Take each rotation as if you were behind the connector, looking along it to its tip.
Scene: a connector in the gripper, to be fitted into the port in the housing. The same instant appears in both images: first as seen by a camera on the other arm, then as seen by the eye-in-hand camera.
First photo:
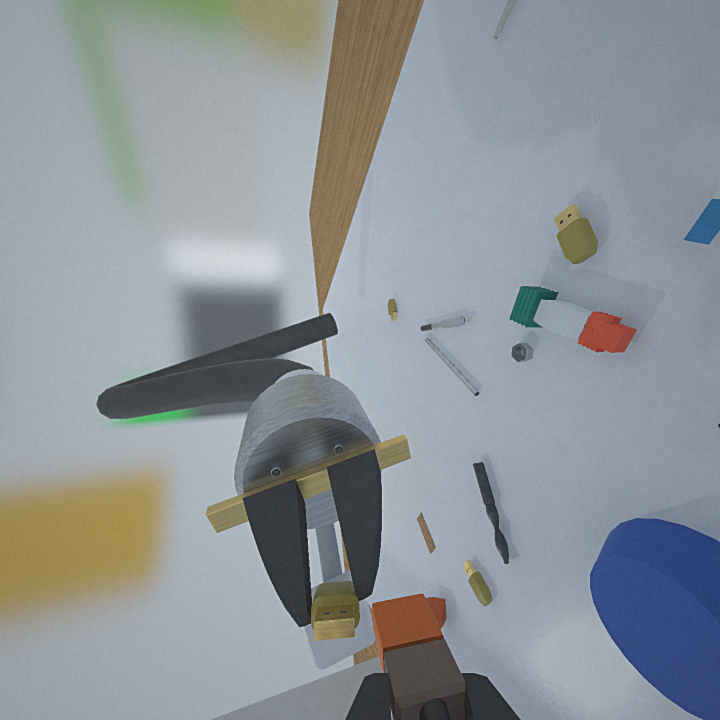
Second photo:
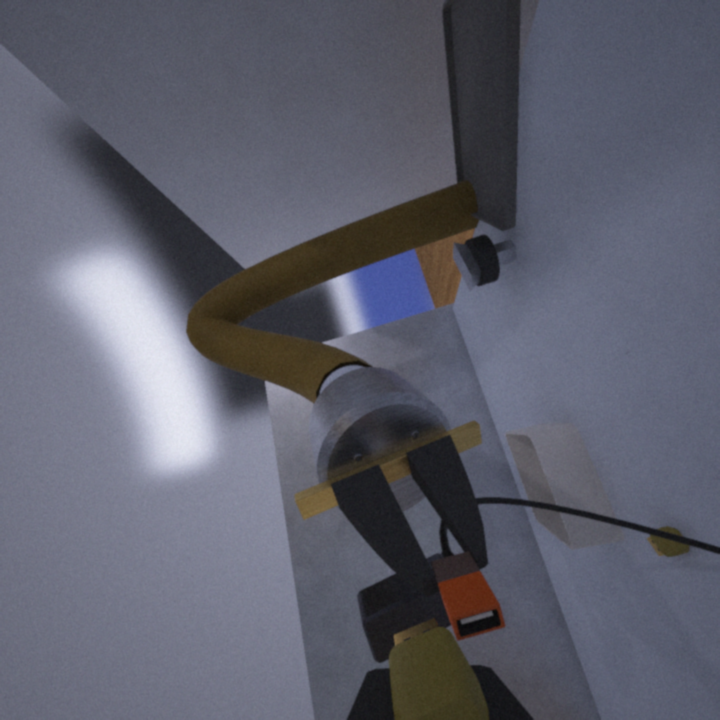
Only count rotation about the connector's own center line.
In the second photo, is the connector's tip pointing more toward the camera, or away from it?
away

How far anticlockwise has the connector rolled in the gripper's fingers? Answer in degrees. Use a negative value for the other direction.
+17

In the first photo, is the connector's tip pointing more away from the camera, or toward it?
toward
